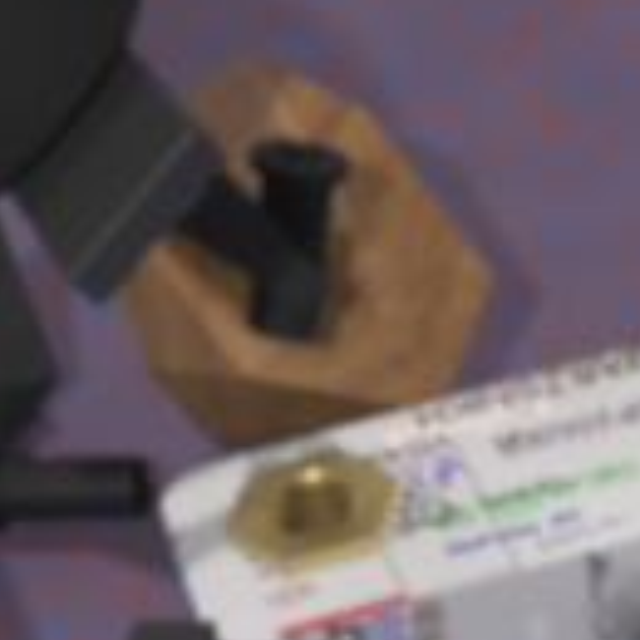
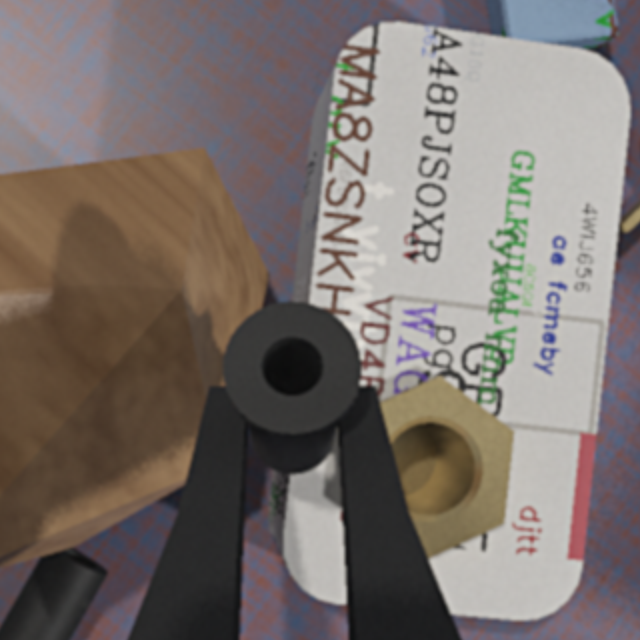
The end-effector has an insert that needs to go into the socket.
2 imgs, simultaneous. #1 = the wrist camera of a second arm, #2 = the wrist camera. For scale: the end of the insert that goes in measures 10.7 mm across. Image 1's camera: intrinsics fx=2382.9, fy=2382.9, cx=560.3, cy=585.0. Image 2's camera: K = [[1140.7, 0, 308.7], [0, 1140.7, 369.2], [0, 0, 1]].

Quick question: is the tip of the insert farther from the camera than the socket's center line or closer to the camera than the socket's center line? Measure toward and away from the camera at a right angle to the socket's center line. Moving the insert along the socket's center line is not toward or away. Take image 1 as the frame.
Farther
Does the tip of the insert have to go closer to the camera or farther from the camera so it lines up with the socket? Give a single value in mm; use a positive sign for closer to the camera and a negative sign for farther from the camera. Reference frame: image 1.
+21.9
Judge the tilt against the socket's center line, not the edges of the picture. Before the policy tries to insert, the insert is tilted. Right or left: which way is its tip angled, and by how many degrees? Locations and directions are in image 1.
Left, 16 degrees
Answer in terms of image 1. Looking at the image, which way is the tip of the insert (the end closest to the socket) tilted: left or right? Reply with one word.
left
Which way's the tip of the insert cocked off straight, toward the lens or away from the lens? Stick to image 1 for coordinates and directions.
Toward
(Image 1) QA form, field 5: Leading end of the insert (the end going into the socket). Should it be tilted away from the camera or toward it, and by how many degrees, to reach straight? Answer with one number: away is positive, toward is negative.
9°
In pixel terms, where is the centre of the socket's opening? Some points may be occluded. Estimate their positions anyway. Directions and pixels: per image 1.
(312, 502)
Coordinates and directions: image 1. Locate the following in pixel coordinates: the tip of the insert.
(282, 326)
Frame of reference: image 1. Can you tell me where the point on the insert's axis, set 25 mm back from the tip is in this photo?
(299, 165)
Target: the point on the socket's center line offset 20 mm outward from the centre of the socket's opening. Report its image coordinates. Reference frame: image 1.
(289, 390)
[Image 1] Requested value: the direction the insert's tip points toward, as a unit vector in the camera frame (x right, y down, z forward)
[-0.15, 0.87, 0.47]
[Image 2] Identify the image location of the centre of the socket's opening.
(431, 469)
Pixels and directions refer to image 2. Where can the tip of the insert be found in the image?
(292, 433)
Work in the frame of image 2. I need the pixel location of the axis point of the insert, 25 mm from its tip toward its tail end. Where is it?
(292, 370)
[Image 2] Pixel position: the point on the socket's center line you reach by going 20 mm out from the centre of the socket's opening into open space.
(465, 482)
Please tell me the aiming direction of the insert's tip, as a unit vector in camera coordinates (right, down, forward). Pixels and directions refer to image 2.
[-0.01, 0.31, 0.95]
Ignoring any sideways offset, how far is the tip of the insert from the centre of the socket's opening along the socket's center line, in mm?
16.2 mm
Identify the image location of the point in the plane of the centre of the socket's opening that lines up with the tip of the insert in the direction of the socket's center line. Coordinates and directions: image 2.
(282, 427)
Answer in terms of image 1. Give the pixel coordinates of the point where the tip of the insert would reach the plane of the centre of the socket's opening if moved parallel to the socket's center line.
(300, 415)
